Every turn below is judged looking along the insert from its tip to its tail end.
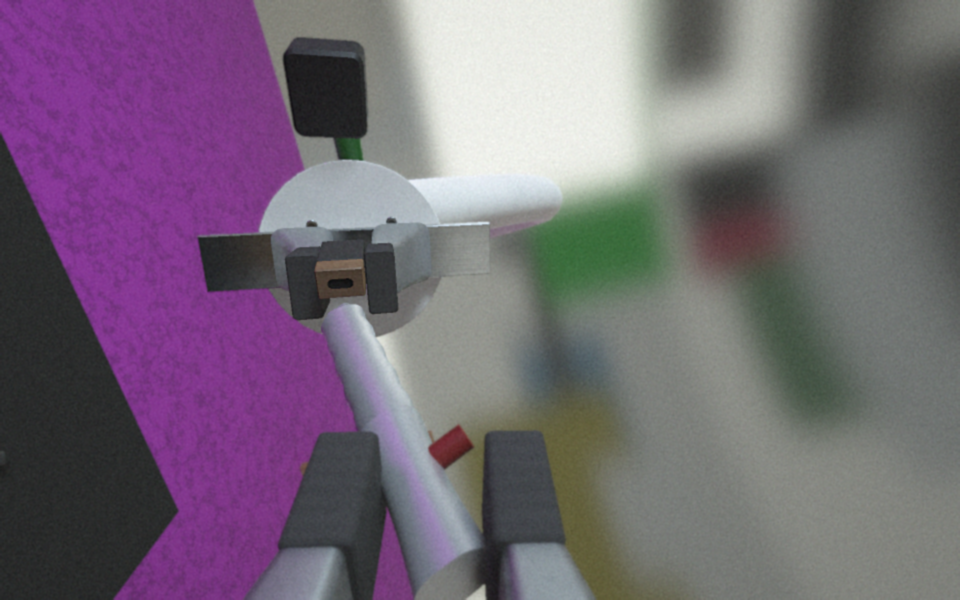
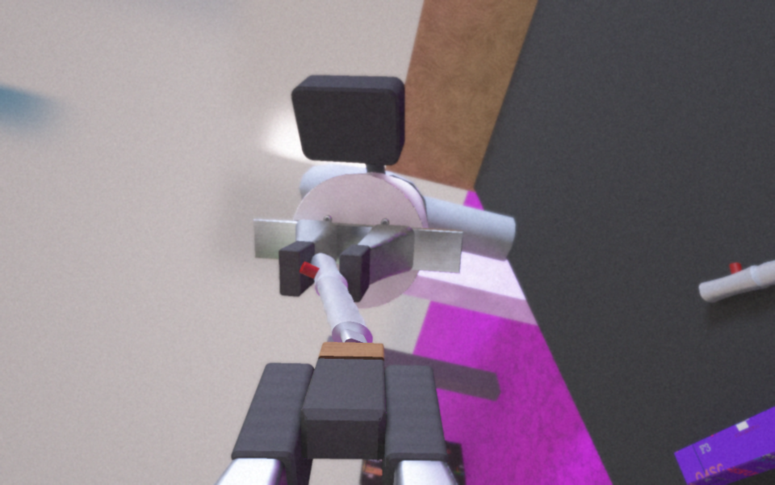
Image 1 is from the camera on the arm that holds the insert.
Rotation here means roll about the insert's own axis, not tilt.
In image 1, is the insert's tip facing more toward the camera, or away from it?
Away
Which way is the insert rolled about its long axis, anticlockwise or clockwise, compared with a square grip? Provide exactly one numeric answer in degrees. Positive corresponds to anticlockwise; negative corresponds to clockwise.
-26.3
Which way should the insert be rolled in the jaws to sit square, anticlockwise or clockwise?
Anticlockwise
